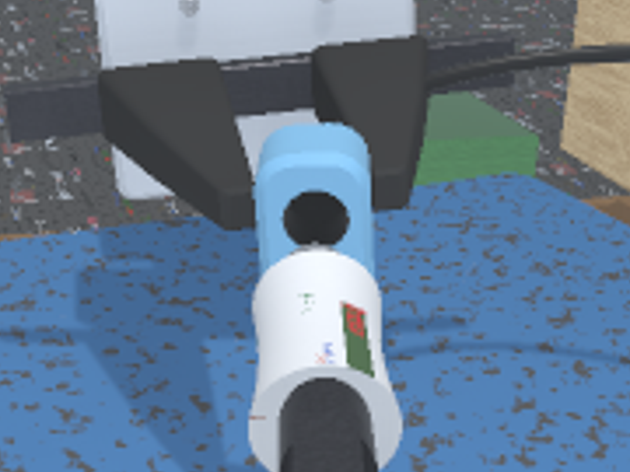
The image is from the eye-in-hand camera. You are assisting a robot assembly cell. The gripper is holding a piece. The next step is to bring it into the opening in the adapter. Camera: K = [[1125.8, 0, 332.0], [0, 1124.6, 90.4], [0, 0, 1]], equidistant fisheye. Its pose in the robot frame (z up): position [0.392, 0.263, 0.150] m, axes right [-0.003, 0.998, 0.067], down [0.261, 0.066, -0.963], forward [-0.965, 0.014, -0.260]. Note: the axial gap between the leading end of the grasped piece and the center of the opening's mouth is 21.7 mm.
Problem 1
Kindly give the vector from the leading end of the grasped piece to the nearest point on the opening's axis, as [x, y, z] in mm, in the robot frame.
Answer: [-0.1, -0.2, -1.2]
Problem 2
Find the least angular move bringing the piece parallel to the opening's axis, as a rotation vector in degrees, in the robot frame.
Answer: [0, 2, -3]
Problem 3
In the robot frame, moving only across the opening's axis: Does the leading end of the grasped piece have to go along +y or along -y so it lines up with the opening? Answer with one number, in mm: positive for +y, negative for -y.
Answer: -0.2
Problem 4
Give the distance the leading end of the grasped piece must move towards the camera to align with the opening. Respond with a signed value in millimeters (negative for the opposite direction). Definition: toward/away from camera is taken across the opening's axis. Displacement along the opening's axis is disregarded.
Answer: -1.2
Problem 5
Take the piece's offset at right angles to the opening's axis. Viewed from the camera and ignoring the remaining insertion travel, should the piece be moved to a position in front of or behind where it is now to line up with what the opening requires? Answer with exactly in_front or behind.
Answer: behind
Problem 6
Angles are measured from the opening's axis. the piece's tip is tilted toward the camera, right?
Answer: no
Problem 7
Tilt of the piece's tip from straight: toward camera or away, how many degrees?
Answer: Away, 2°
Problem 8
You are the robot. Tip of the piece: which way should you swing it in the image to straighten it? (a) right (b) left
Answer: a
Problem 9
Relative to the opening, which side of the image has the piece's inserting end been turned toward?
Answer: Left
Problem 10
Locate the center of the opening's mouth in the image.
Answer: (315, 220)
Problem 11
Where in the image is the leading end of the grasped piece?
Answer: (314, 272)
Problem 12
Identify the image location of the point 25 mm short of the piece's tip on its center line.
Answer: (319, 351)
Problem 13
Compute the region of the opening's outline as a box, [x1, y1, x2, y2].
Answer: [282, 190, 349, 249]
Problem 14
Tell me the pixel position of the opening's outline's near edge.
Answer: (317, 190)
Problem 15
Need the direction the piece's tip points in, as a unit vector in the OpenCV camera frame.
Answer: [-0.04, -0.31, 0.95]
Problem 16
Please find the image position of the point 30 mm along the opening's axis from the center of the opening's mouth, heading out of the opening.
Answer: (311, 304)
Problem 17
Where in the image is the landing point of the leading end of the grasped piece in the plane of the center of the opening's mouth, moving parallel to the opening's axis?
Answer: (317, 214)
